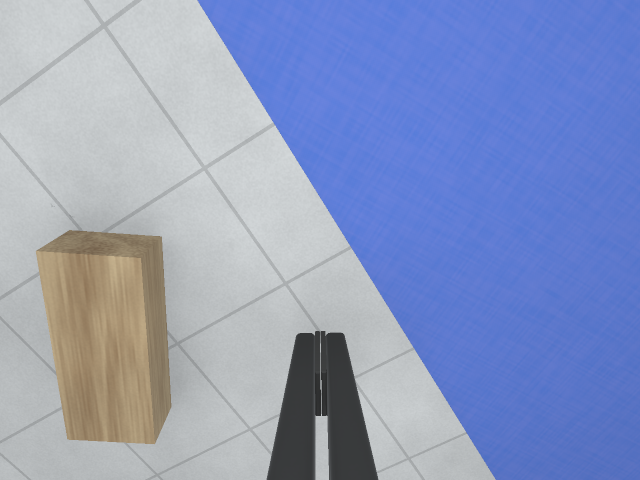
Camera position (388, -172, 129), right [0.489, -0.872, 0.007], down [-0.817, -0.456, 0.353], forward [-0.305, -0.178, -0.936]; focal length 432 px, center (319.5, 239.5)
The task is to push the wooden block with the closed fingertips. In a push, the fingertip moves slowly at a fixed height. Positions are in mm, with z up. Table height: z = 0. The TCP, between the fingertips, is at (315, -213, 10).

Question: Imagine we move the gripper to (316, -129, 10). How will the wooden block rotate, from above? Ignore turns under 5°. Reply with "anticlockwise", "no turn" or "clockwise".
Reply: anticlockwise

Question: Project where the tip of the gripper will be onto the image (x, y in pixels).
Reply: (68, 230)

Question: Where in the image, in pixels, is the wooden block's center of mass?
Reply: (113, 340)
